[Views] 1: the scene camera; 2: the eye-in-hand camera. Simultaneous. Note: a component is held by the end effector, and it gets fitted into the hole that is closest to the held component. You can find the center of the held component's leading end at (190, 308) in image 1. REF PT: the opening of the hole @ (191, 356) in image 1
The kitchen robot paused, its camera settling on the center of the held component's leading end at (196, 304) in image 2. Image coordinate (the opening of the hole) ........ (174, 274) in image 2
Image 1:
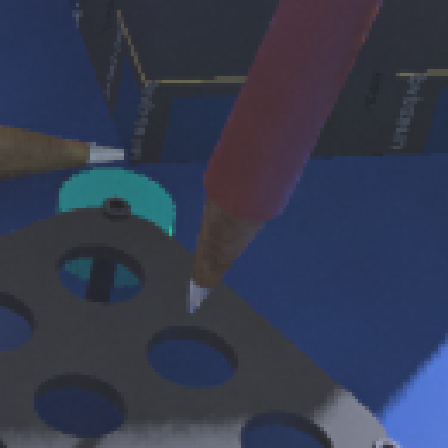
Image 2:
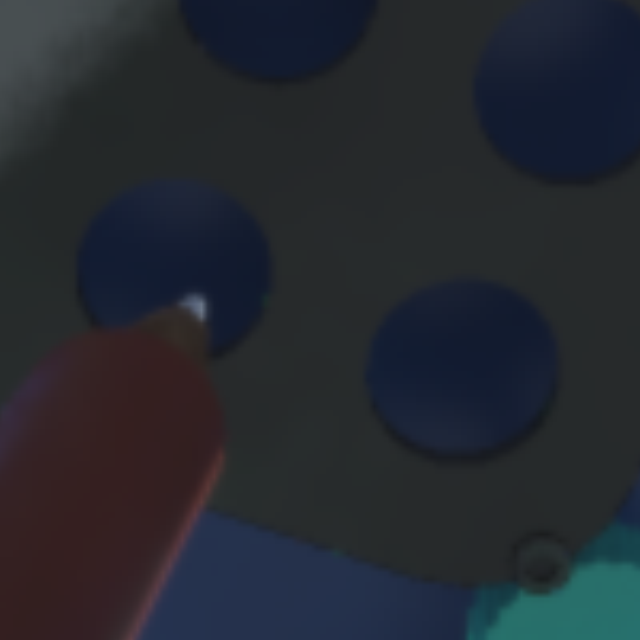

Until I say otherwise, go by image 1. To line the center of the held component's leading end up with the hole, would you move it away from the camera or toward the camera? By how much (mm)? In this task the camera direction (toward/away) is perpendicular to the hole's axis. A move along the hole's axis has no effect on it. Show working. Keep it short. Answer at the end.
Image 1: leading end at (190, 308), hole at (191, 356)
Image 2: leading end at (196, 304), hole at (174, 274)
Let g be the gap along the axis, d the offset away from image 1's camera, and s the offset to the right in image 1
s ≈ -2.2 mm
In image 1 it looks 8.5 mm out along the axis: 0.76 g + 0.66 d = 8.5
In image 2 it looks 2.3 mm out along the axis: 0.28 g + 0.86 d + 0.44 s = 2.3
Solving: g = 11.0 mm, d = 0.2 mm
Answer: 0.2 mm toward

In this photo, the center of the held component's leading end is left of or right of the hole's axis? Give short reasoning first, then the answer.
Leading end at (190, 308), hole at (191, 356)
Gap along the axis ≈ 11.0 mm
Pushed straight in, it lands at (180, 353)
Its miss has a component of 11.8 px left
Scale that way ≈ 5.45 px/mm
Offset = 11.8 / 5.45 = 2.2 mm
Answer: left

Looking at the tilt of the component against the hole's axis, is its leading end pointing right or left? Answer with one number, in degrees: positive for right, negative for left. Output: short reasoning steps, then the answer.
Leading end at (190, 308)
50 mm back along its center line: (279, 113)
If it were straight, that would be at (240, 92)
The difference has a component of 43.0 px right
At about 5.85 px/mm, that's 43.0 / 5.85 = 7.4 mm
Its tail end leans asin(7.4 / 50) = 9° that way, so its leading end points left
Answer: -9

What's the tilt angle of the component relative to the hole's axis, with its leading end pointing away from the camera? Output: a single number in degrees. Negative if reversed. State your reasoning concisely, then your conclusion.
If it were straight, the component would be seen about 50° from end-on
It's seen about 47° from end-on
Its tail end leans 50 - 47 = 3° toward the camera, so its leading end points away from the camera
Answer: 3
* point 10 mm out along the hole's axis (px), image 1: (201, 316)
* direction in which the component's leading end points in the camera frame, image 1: [-0.18, 0.66, 0.73]
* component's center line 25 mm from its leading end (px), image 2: (137, 402)
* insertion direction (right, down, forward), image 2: [0.12, -0.21, 0.97]
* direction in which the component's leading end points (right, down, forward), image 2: [0.27, -0.21, 0.94]
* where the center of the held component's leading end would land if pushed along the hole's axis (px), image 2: (198, 267)

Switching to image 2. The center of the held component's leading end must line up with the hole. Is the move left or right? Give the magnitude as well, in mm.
2.0 mm left

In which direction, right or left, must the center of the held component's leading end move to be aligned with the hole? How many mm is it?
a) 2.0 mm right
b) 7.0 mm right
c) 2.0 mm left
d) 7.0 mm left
c

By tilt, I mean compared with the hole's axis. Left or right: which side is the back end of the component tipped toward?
Left

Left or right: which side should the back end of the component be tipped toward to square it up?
Right
